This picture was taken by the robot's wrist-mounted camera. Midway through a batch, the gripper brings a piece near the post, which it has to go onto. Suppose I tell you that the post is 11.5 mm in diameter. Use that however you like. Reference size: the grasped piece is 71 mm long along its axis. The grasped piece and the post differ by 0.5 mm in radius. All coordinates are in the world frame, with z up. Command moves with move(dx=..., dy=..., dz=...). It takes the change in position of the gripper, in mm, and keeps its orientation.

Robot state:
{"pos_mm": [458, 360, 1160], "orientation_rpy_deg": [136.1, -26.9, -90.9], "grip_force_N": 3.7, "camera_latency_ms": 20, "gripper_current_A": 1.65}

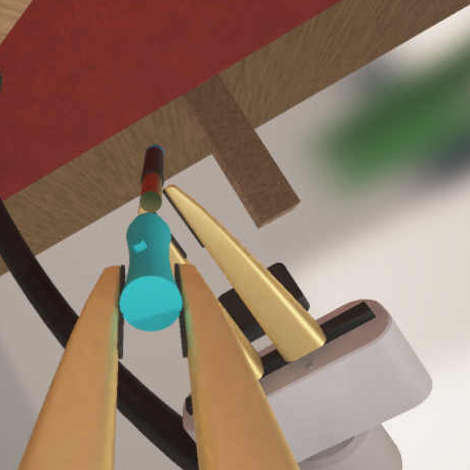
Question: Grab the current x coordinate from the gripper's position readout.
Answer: 458 mm
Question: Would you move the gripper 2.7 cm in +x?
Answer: move(dx=27, dy=0, dz=0)
